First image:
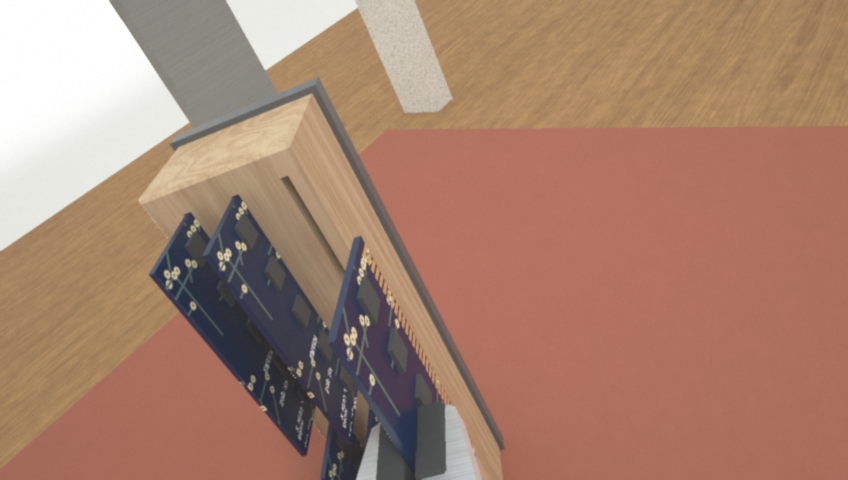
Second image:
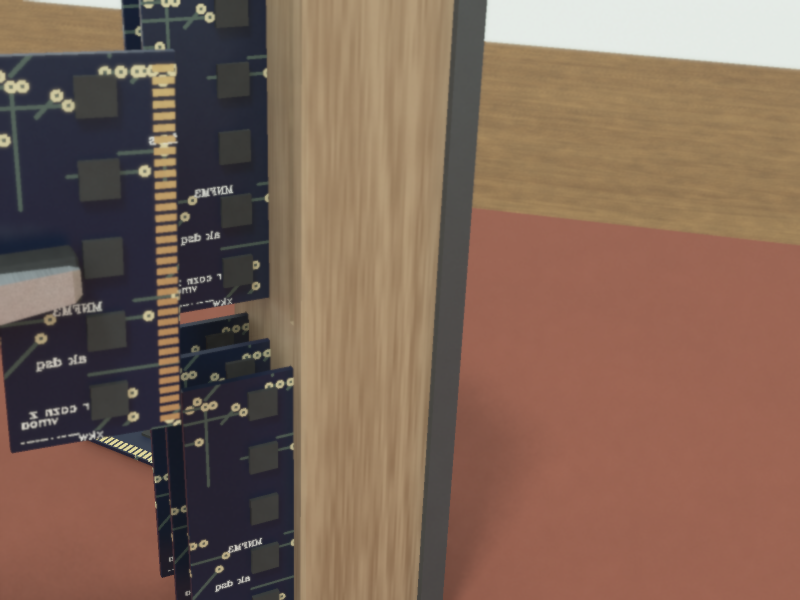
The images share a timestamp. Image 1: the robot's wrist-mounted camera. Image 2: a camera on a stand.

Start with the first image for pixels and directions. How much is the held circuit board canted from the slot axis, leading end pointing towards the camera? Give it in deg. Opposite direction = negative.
-1

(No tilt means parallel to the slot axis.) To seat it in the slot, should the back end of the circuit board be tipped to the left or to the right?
right

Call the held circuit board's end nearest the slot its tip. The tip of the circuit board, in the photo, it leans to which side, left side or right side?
right

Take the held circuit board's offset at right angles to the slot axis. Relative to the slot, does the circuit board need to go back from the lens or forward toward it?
Back from the lens, 4 mm.

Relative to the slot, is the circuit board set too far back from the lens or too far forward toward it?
Too far forward toward the lens, 4 mm.

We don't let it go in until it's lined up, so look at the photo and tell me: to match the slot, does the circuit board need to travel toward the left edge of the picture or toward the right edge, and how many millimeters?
Toward the left edge, 20 mm

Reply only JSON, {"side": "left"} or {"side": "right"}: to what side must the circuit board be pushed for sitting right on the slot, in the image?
{"side": "left"}
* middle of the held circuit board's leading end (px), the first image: (422, 355)
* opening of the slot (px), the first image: (348, 282)
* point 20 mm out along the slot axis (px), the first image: (339, 333)
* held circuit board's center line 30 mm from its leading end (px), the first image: (414, 466)
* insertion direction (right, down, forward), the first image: [0.00, -0.57, 0.82]
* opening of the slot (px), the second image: (291, 165)
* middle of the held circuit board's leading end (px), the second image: (177, 250)
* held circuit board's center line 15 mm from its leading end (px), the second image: (91, 259)
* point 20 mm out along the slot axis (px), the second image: (194, 177)
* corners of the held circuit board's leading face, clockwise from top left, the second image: (173, 57), (176, 59), (181, 417), (179, 413)
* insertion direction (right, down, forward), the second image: [0.89, -0.17, 0.43]
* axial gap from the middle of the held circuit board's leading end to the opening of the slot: 30 mm
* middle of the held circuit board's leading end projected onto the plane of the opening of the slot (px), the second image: (331, 227)
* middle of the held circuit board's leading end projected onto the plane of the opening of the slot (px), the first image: (422, 276)

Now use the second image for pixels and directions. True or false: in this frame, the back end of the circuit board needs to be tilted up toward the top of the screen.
False

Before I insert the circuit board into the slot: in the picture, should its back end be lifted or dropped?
Dropped
